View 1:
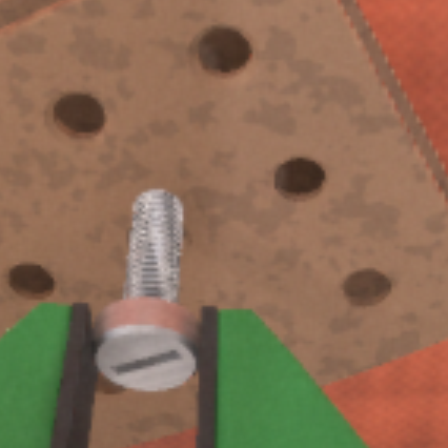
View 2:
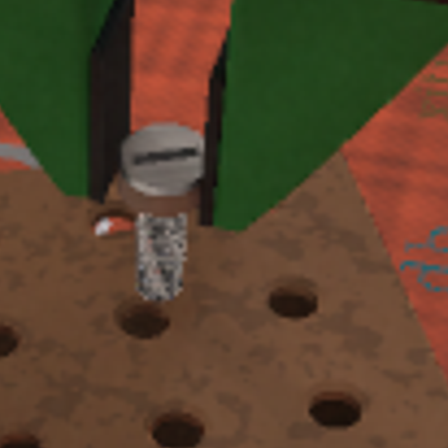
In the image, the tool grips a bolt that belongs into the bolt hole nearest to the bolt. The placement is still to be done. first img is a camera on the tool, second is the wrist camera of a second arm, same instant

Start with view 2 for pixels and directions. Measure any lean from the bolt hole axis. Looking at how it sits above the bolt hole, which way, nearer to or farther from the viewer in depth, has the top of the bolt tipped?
Toward the viewer
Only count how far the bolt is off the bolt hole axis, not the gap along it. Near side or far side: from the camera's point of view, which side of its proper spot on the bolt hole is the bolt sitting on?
Far side
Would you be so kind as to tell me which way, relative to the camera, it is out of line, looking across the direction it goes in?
Away from the camera
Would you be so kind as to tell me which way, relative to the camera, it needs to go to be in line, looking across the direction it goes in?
Toward the camera
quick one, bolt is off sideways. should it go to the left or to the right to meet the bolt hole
to the left
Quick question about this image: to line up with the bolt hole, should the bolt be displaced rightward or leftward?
It should be displaced leftward.
